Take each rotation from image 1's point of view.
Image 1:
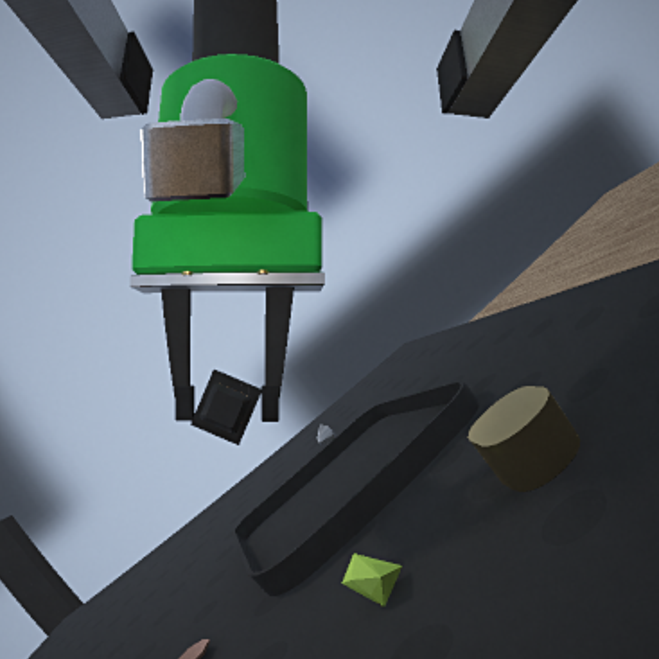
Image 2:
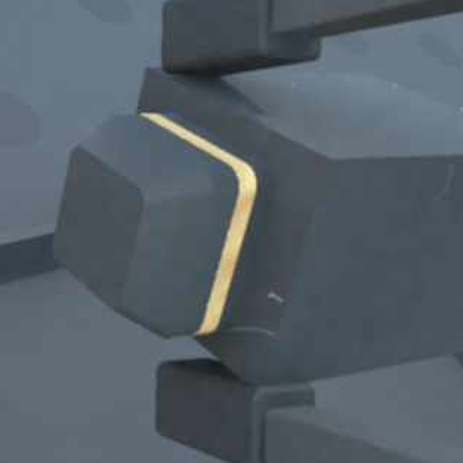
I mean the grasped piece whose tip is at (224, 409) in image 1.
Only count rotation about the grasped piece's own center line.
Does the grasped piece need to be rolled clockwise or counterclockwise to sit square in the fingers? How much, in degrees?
23° counterclockwise

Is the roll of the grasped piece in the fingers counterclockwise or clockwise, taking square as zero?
clockwise
